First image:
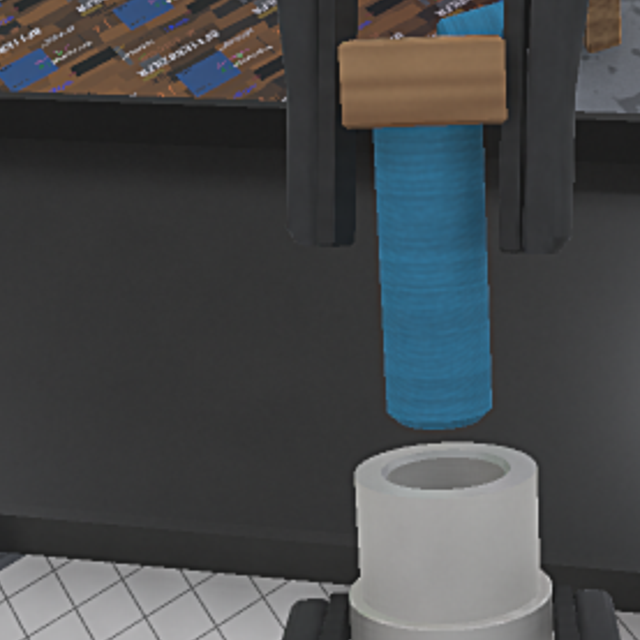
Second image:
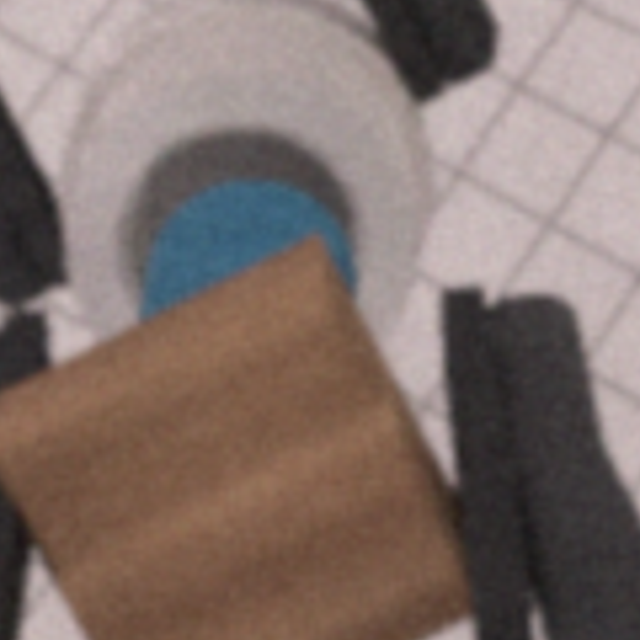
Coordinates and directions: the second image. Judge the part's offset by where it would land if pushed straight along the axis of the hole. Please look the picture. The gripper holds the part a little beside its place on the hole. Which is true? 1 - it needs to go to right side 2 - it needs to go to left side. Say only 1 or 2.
2
